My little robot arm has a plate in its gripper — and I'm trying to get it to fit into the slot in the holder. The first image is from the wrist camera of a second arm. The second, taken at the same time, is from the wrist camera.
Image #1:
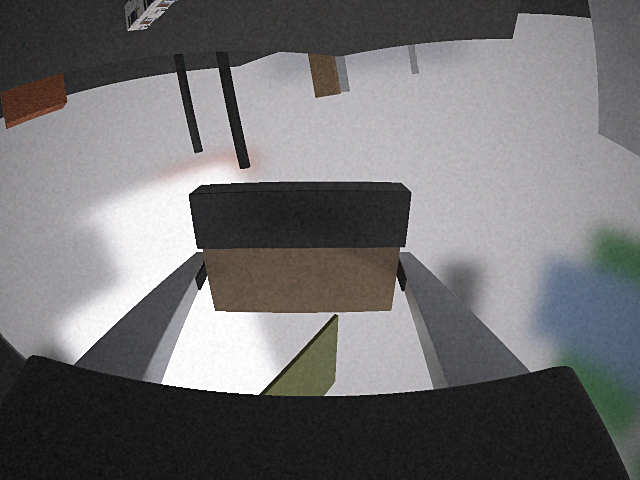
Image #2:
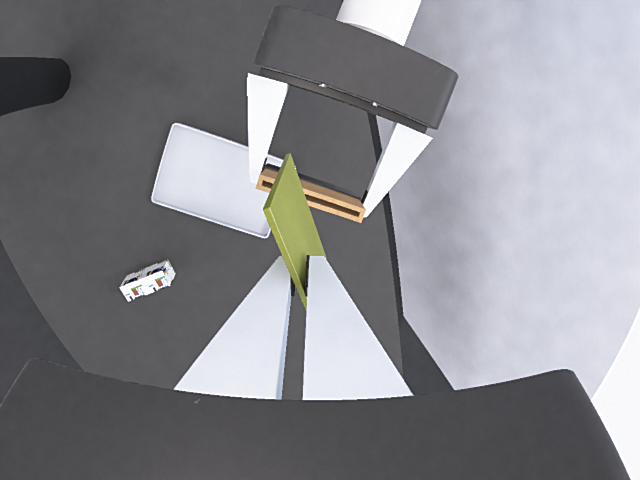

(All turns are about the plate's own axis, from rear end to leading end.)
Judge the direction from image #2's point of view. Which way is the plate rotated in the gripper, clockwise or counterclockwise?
Counterclockwise
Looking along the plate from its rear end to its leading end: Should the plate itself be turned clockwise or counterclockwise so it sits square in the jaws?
Clockwise
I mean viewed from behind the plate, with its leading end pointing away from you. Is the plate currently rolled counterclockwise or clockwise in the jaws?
Counterclockwise
